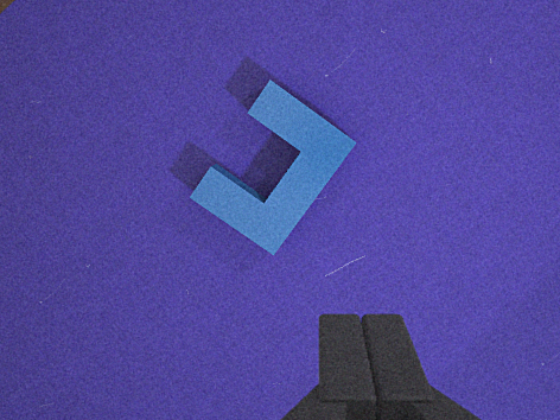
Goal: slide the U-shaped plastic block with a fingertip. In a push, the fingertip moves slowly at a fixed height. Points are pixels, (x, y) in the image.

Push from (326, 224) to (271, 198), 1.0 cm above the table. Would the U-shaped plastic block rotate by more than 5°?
Yes
